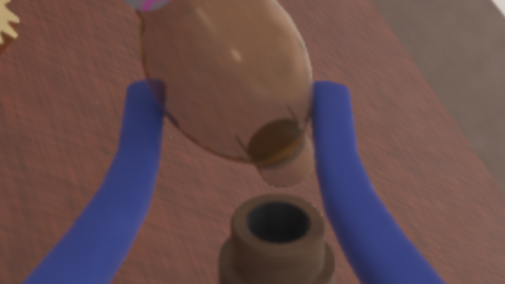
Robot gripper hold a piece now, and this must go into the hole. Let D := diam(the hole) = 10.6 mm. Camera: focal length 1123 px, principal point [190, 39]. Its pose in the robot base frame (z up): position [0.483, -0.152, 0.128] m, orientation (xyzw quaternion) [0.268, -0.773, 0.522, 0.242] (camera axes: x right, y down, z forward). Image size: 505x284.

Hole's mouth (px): [278, 221]
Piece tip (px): [289, 165]
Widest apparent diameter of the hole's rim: 63 px
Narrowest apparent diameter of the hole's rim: 41 px
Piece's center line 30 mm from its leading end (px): [208, 35]
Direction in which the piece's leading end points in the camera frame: [0.45, 0.69, 0.57]
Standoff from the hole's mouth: 13.3 mm
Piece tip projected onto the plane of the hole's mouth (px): [287, 228]
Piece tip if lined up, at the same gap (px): [280, 158]
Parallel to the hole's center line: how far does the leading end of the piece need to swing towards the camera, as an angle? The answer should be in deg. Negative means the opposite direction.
11
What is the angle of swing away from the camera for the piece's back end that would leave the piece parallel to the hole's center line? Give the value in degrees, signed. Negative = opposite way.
11
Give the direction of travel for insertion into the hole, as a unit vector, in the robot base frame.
[-0.63, -0.22, -0.74]
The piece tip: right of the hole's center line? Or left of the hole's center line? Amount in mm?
Right, 1.5 mm
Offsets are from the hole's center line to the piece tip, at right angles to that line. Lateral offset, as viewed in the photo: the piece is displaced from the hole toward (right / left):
Right
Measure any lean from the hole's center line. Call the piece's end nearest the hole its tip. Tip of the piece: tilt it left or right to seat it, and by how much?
Left by 25°
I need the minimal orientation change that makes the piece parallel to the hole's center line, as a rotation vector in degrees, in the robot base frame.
[12, -24, -3]
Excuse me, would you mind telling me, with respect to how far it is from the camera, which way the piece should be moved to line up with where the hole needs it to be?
Farther from the camera
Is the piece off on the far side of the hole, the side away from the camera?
No
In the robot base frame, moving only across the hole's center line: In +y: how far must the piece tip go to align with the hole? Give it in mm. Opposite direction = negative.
-1.5
